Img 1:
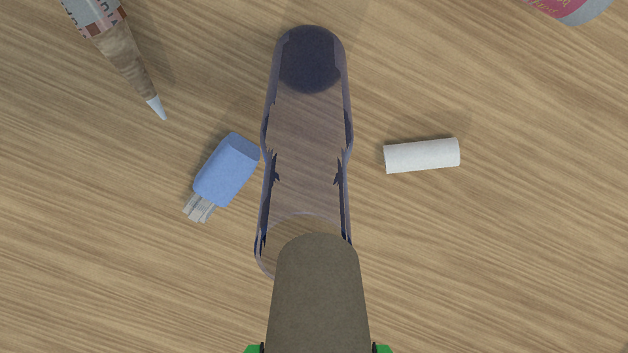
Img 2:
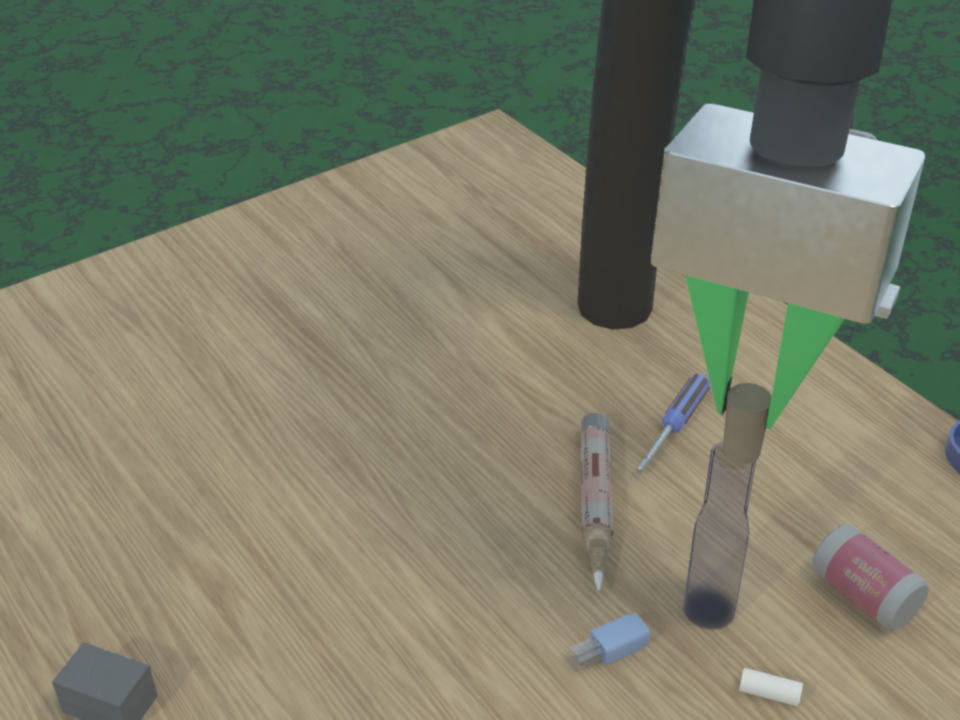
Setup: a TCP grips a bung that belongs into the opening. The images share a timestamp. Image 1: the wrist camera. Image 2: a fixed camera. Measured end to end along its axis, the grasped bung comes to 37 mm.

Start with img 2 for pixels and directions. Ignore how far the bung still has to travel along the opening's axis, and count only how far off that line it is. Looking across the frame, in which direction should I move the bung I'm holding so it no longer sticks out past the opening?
To the left.
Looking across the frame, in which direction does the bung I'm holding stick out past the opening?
To the right.
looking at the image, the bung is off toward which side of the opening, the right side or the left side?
the right side
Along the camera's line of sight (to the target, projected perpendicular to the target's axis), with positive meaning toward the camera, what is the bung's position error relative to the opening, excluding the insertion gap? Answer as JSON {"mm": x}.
{"mm": 0.7}
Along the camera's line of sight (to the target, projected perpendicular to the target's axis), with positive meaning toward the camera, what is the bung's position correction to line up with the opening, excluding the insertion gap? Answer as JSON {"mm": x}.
{"mm": -0.7}
